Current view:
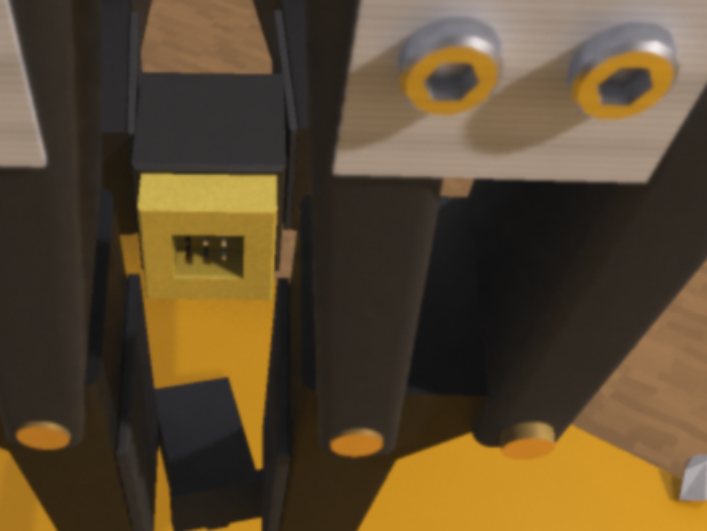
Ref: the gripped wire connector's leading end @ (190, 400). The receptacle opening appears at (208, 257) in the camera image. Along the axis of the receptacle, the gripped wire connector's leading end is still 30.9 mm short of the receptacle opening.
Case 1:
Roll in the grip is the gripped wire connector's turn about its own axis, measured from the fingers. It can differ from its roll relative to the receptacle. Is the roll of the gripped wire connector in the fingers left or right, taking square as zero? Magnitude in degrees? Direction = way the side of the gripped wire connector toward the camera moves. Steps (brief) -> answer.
Across its tip, its midline runs from (152, 407) to (227, 394)
Square in the fingers, that would run from (152, 407) to (227, 394)
So it's rolled about 0°
So: 0°
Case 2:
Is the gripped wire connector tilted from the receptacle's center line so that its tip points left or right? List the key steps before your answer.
Tip at (190, 400)
10 mm back along its center line: (204, 455)
If it were straight, that would be at (187, 455)
The difference has a component of 17.3 px right
At about 7.22 px/mm, that's 17.3 / 7.22 = 2.4 mm
Its rear end leans asin(2.4 / 10) = 14° that way, so its tip points left
So: left
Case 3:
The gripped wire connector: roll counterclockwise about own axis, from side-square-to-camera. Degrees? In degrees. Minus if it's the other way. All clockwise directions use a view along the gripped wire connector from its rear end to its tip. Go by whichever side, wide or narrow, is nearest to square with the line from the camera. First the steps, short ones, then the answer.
Across its tip, its midline runs from (152, 407) to (227, 394)
Square to the camera, that would run from (153, 410) to (227, 391)
So it's rolled about 9° clockwise
So: -9
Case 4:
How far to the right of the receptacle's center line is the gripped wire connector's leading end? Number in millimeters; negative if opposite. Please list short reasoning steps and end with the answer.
Tip at (190, 400), receptacle at (208, 257)
Gap along the axis ≈ 30.9 mm
Pushed straight in, it lands at (197, 255)
Its miss has a component of 10.9 px left
Scale that way ≈ 6.15 px/mm
Offset = 10.9 / 6.15 = 1.8 mm
So: -1.8
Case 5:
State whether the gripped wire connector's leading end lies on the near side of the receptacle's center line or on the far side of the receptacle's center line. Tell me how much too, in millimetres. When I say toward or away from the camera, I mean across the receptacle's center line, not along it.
near side, 0.3 mm
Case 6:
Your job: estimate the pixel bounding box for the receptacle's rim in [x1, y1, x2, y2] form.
[171, 234, 244, 279]
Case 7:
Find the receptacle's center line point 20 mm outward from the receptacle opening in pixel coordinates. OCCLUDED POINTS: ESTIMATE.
(204, 347)
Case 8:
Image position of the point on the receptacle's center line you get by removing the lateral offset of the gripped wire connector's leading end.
(202, 402)
